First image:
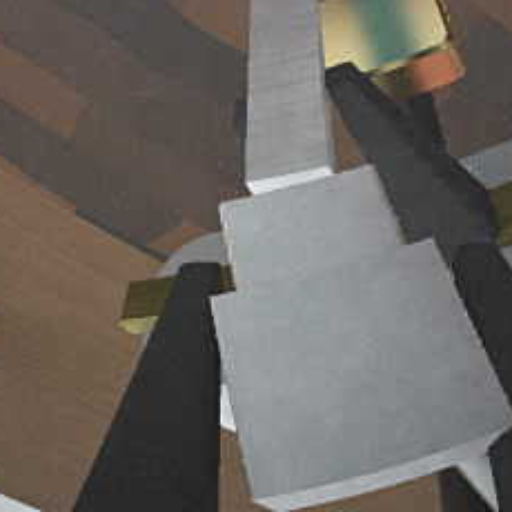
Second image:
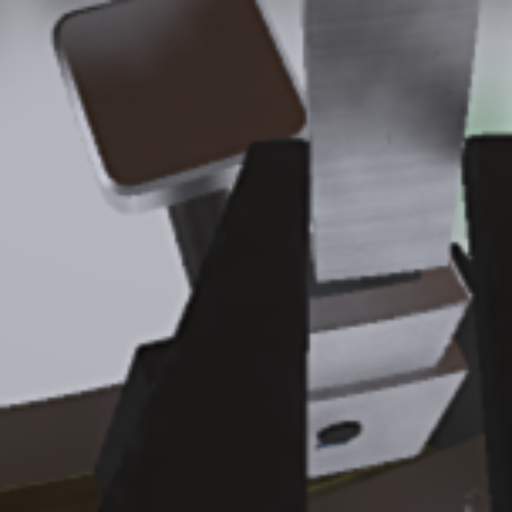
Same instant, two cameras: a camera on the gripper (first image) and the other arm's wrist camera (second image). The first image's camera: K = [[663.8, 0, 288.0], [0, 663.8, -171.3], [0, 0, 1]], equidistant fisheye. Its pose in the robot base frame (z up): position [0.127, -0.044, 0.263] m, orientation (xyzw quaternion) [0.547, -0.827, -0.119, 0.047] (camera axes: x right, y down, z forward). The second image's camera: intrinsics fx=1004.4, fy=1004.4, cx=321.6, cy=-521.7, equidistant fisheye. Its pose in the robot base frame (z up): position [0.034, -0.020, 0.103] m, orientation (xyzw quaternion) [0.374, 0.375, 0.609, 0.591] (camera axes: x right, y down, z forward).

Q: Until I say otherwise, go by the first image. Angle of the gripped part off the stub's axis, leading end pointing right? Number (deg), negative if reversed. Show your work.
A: Leading end at (302, 207)
30 mm back along its center line: (370, 420)
If it were straight, that would be at (313, 428)
The difference has a component of 57.3 px right
At about 9.86 px/mm, that's 57.3 / 9.86 = 5.8 mm
Its back end leans asin(5.8 / 30) = 11° that way, so its leading end points left
Answer: -11
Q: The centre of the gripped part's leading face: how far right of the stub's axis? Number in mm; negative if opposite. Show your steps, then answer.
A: Leading end at (302, 207), stub at (291, 183)
Gap along the axis ≈ 5.5 mm
Pushed straight on, it lands at (300, 174)
Its miss has a component of 9.6 px right
Scale that way ≈ 7.47 px/mm
Offset = 9.6 / 7.47 = 1.3 mm
Answer: 1.3
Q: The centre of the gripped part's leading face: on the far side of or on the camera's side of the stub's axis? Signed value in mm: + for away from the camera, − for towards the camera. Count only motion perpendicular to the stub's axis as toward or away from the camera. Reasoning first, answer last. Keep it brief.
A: The first image: leading end at (302, 207), stub at (291, 183)
The second image: leading end at (356, 272), stub at (378, 256)
Let g be the gap along the axis, d the offset away from the first image's camera, and s the offset to the right in the first image
s ≈ 1.3 mm
In the first image it looks 3.4 mm out along the axis: 0.82 g + 0.57 d = 3.4
In the second image it looks -2.1 mm across the axis (right is positive): 0.46 d - 0.89 s = -2.1
Solving: g = 5.6 mm, d = -2.0 mm
Answer: -2.0
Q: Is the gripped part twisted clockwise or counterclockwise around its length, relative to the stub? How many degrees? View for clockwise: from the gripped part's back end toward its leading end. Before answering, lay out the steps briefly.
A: Across its leading end, its midline runs from (227, 225) to (376, 186)
Matched to the stub, that would run from (231, 231) to (374, 180)
So it's rolled about 10° clockwise
Answer: Clockwise, 10°
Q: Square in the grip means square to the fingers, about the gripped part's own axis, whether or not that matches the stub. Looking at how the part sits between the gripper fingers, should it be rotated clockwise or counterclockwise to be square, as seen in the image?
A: Clockwise
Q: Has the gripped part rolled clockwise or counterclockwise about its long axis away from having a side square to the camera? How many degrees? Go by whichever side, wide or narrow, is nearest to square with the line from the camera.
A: Clockwise, 1°
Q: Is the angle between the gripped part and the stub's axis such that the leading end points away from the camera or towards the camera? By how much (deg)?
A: Towards, 1°
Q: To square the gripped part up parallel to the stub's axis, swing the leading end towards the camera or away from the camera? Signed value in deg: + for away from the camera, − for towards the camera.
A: 1
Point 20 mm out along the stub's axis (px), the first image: (296, 313)
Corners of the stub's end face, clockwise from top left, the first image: (245, 182), (328, 166), (336, 182), (255, 198)
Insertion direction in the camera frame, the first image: [-0.03, -0.41, 0.91]
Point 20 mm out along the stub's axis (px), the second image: (374, 343)
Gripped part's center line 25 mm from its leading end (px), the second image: (314, 384)
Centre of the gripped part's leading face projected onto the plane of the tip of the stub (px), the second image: (356, 245)
